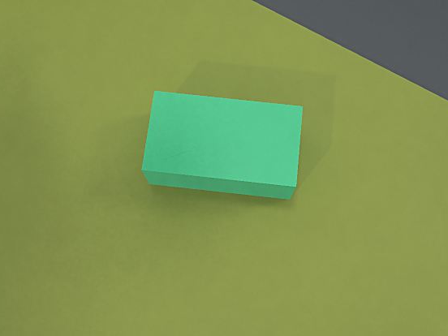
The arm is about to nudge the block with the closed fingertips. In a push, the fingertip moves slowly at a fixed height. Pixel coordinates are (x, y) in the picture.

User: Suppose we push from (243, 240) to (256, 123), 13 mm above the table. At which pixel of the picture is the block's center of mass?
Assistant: (223, 146)

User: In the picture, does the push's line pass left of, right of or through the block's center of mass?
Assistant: Right of it

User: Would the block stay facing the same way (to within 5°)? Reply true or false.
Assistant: false
